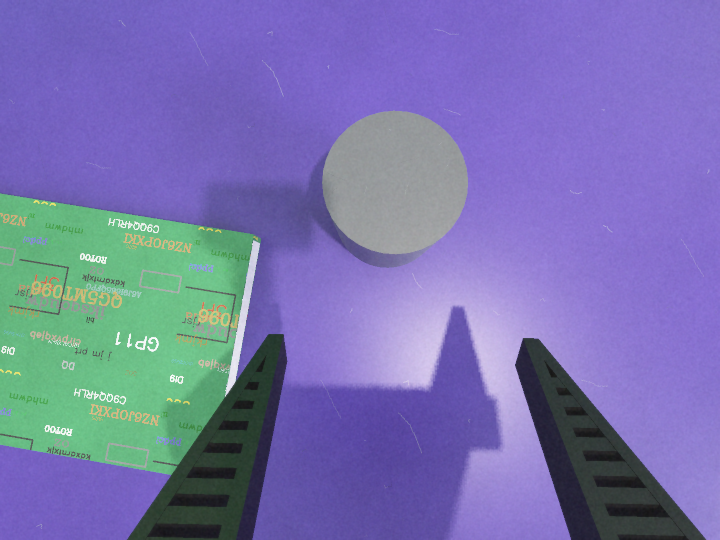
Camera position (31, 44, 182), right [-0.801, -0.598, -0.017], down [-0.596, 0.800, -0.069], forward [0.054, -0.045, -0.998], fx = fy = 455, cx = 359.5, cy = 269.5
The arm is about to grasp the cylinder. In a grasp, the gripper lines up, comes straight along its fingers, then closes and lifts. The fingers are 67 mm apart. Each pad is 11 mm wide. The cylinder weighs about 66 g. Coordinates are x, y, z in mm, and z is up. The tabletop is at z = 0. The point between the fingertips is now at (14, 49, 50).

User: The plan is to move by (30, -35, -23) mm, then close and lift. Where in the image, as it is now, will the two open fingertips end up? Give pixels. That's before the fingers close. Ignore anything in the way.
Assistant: (290, 208) and (485, 210)

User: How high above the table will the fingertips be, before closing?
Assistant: 27 mm

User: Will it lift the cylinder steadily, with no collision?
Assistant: Yes.

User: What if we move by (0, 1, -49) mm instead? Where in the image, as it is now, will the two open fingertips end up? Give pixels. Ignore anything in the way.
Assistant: (306, 336) and (476, 339)

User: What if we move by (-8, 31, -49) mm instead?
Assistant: (277, 411) and (448, 414)

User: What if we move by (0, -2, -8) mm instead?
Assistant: (293, 341) and (513, 344)

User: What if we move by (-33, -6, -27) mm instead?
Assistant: (385, 383) and (581, 386)

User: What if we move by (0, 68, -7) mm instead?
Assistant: (151, 530) and (377, 535)
